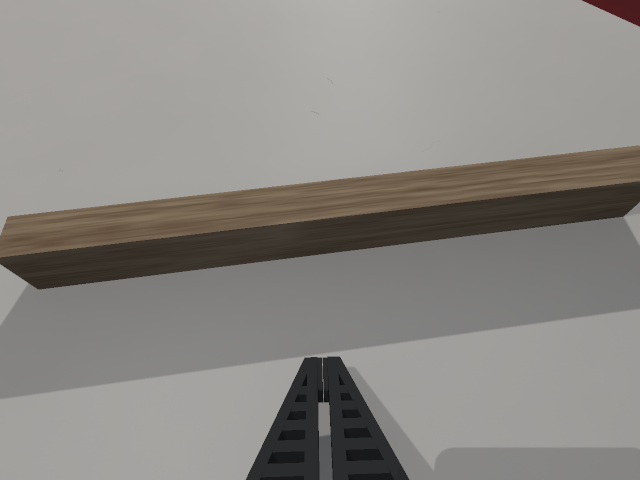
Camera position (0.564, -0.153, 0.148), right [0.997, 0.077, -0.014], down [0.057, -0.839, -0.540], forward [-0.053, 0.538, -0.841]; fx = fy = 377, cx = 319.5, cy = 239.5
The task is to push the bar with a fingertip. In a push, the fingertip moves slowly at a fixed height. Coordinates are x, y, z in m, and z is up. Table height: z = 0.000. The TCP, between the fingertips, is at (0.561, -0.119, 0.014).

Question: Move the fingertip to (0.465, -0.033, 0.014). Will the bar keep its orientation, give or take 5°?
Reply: No

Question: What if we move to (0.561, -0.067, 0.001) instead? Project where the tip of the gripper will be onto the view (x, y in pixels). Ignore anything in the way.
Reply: (331, 254)

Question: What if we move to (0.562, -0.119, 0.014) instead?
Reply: (327, 363)
